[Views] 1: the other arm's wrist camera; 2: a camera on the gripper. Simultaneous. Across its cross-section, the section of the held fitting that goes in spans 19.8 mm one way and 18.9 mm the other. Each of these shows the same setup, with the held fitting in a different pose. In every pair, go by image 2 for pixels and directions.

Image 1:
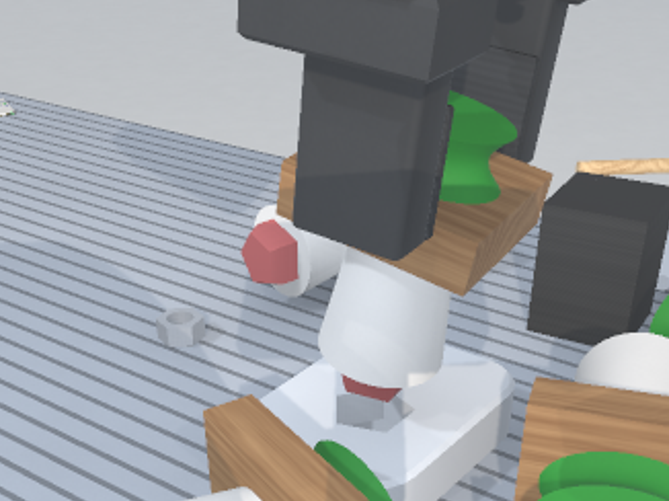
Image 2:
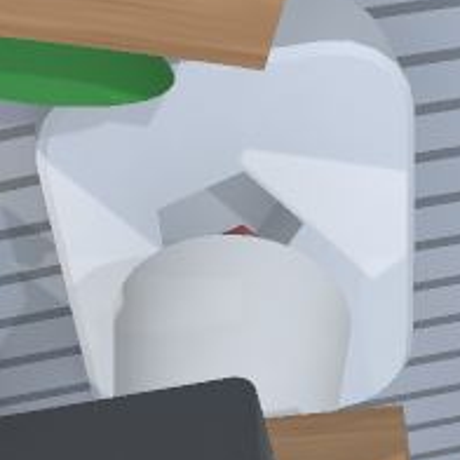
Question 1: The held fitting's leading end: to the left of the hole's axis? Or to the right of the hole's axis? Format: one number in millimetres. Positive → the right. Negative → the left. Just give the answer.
-0.1

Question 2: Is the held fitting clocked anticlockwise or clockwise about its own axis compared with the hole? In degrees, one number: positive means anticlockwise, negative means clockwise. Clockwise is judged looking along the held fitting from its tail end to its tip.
6.3
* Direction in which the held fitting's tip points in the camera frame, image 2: [0.10, -0.72, 0.69]

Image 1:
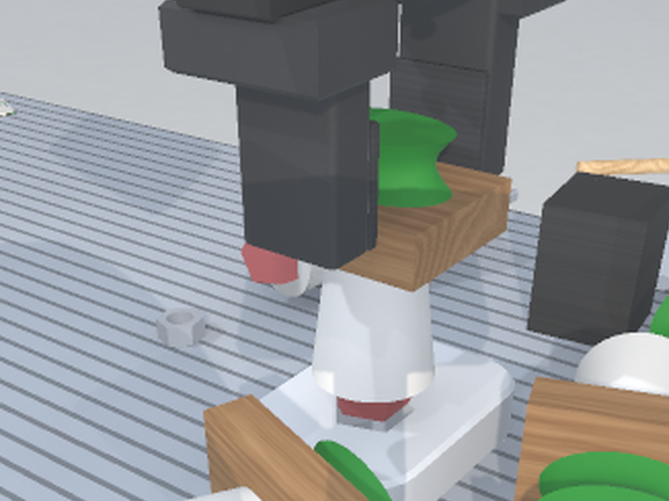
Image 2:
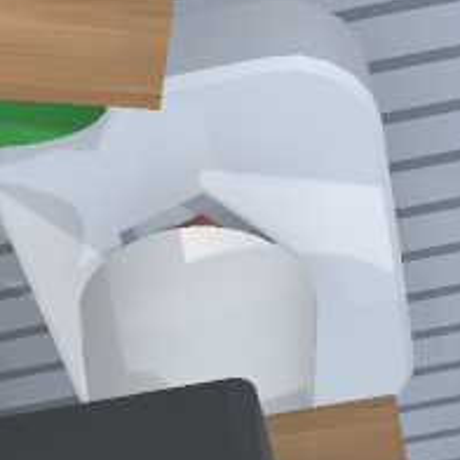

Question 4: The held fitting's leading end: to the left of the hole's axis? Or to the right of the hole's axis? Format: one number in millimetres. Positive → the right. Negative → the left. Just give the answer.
0.0

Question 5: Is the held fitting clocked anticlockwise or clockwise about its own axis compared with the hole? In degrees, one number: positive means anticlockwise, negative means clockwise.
0.0

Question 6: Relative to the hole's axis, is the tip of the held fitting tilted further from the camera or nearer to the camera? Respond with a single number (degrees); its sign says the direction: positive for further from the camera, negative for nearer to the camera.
0.0
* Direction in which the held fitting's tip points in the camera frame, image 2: [0.00, -0.74, 0.67]

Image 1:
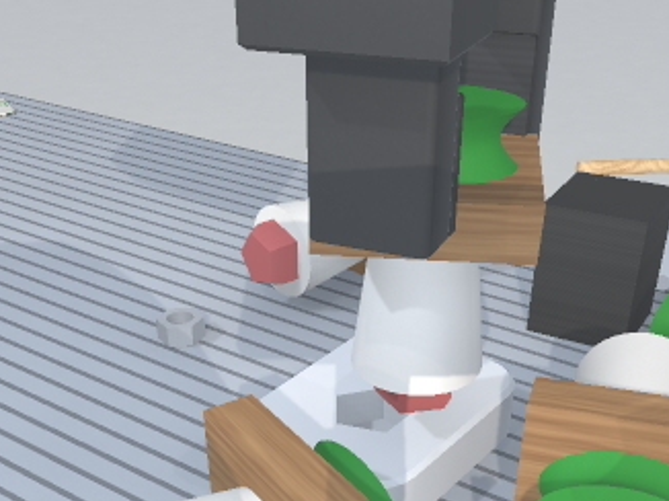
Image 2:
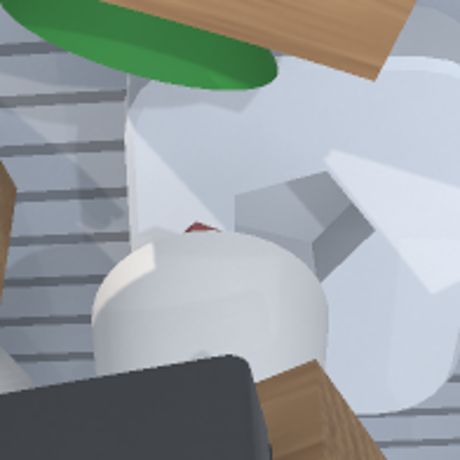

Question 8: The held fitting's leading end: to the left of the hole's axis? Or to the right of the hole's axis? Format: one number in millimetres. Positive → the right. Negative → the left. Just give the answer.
-12.0

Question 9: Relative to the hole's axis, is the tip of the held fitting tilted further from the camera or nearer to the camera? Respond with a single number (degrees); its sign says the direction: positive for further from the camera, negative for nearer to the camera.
1.5
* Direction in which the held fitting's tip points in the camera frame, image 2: [0.04, -0.72, 0.69]

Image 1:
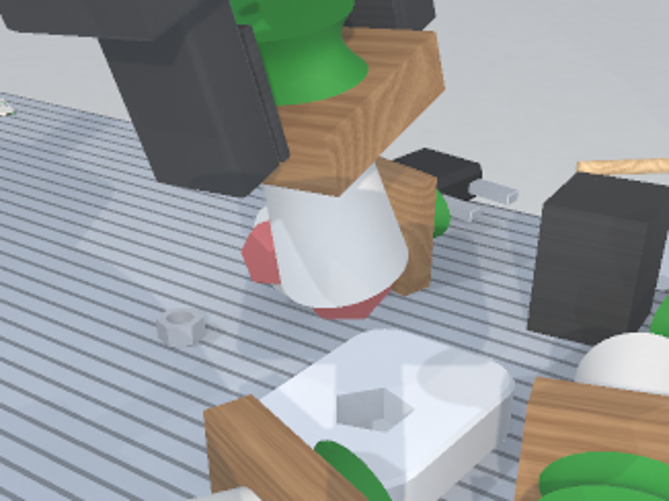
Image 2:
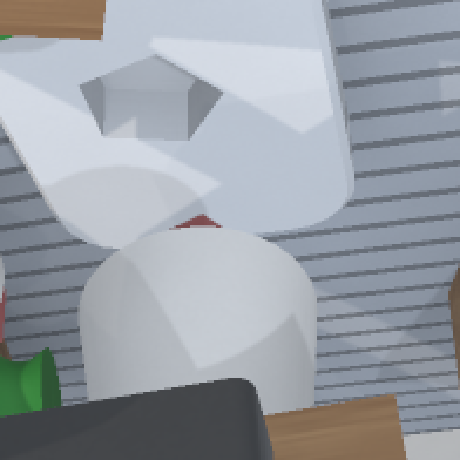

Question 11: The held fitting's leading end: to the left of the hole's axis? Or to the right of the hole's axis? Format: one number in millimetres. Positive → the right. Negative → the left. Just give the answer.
6.0

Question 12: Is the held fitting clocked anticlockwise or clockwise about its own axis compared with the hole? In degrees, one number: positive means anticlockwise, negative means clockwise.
0.0

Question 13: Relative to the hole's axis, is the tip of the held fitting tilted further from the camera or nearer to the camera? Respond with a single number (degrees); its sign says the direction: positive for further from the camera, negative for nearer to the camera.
17.1
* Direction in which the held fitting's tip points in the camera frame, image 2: [0.00, -0.74, 0.67]

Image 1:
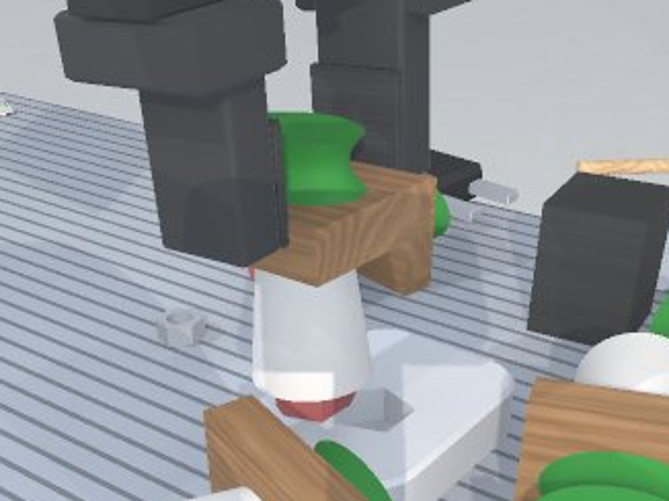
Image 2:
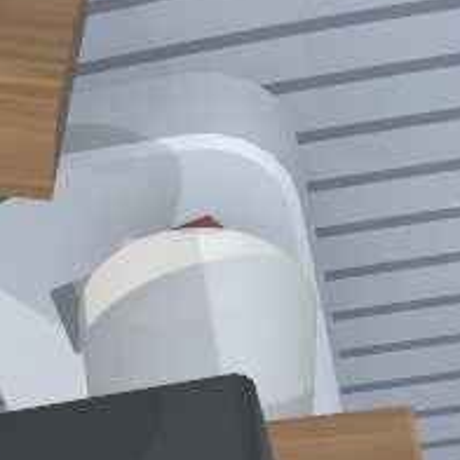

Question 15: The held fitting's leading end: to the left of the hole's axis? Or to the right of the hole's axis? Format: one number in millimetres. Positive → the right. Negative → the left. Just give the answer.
9.1

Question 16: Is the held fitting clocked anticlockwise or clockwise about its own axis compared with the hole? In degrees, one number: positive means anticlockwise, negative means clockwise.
-4.7

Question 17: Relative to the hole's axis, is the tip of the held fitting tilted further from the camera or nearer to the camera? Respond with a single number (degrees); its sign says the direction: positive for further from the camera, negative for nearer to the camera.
1.1
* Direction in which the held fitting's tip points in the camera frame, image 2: [0.00, -0.74, 0.67]
